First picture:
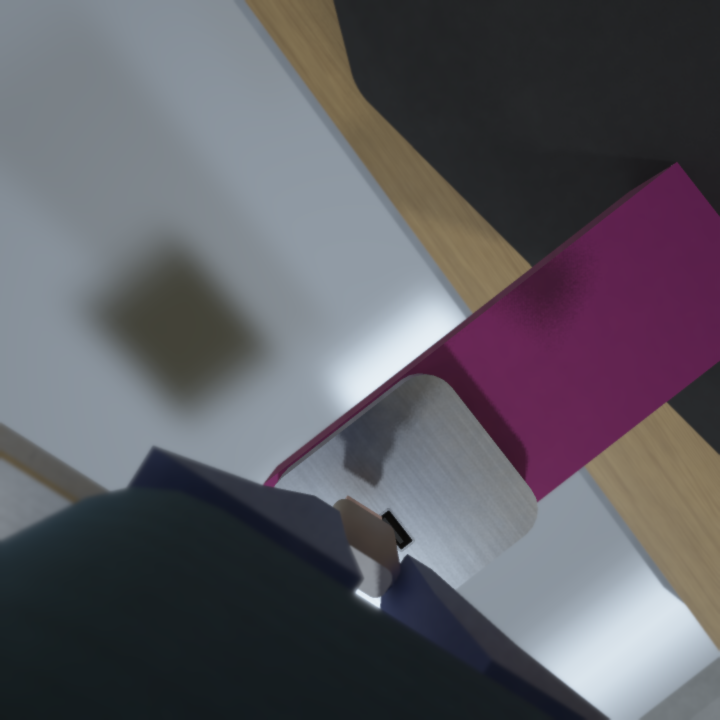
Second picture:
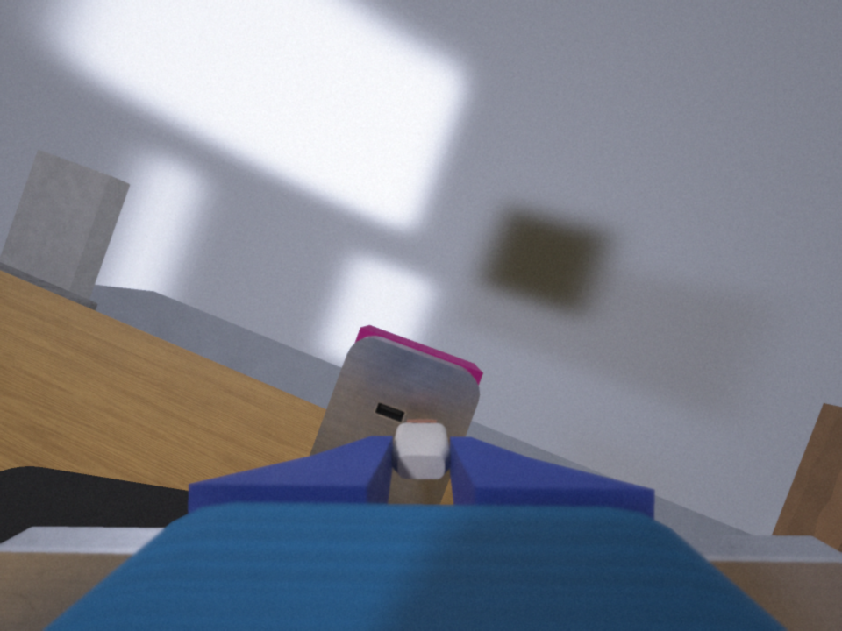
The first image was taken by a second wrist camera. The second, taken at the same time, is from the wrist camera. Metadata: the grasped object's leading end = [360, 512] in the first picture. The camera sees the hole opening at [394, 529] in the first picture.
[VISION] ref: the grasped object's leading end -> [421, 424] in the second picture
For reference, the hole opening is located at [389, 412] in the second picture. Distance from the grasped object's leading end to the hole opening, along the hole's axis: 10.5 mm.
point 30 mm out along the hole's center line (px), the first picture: [403, 572]
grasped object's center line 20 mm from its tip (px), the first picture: [360, 537]
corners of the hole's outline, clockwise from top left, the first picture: [376, 519], [388, 509], [413, 540], [400, 550]
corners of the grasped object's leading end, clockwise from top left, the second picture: [406, 419], [436, 419], [436, 430], [406, 430]
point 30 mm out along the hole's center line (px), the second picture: [381, 437]
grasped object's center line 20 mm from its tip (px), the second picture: [421, 443]
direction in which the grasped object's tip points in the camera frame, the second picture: [0.00, -0.01, 1.00]
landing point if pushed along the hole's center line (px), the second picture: [421, 416]
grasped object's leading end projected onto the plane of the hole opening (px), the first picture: [360, 501]
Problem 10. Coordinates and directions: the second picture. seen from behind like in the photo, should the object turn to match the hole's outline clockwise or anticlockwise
clockwise
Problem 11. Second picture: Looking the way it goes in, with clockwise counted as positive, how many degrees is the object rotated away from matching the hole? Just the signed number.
-20
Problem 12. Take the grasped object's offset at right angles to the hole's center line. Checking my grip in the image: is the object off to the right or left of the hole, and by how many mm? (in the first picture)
Left, 10 mm
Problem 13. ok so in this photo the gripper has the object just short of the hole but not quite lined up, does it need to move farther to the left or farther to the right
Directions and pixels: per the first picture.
farther to the right
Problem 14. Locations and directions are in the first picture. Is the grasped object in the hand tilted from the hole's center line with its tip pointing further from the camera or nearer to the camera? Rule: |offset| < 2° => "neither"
neither
